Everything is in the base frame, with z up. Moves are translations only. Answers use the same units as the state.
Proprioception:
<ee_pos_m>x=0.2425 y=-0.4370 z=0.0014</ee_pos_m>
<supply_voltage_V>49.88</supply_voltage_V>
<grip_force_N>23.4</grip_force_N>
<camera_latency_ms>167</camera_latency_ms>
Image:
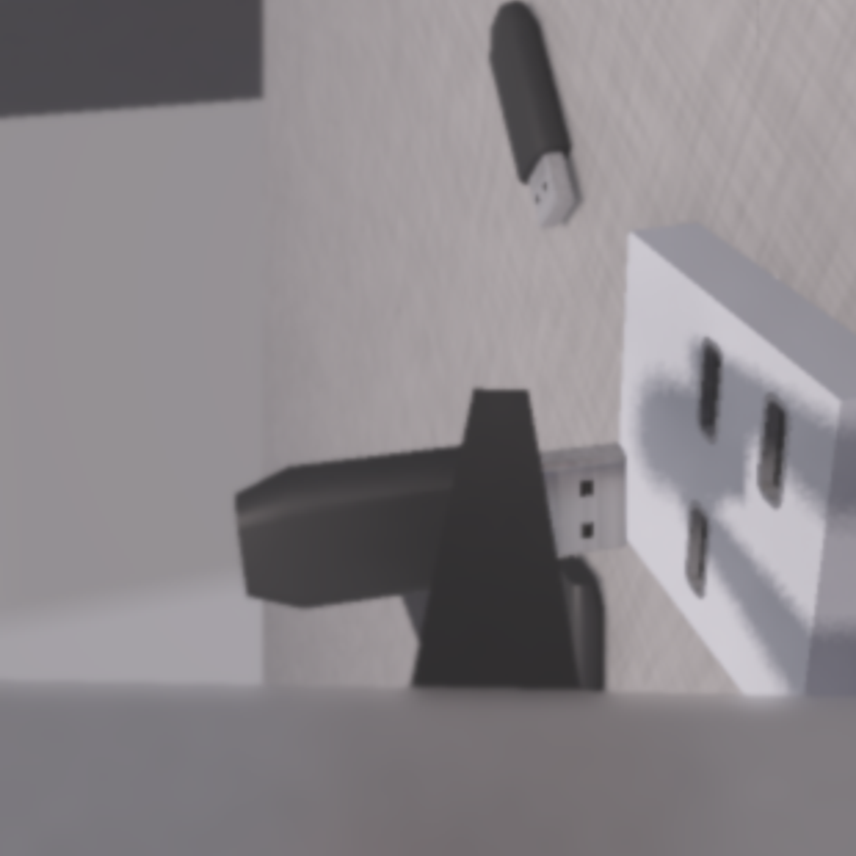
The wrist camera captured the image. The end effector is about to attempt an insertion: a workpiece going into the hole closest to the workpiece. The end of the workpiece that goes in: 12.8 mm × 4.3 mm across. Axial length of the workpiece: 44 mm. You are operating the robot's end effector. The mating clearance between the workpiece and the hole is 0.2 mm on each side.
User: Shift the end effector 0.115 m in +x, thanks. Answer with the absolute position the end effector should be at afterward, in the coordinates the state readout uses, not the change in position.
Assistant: x=0.3575 y=-0.4370 z=0.0014

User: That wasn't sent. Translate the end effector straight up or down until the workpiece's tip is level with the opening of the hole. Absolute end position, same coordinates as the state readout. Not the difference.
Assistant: x=0.2425 y=-0.4370 z=-0.0204
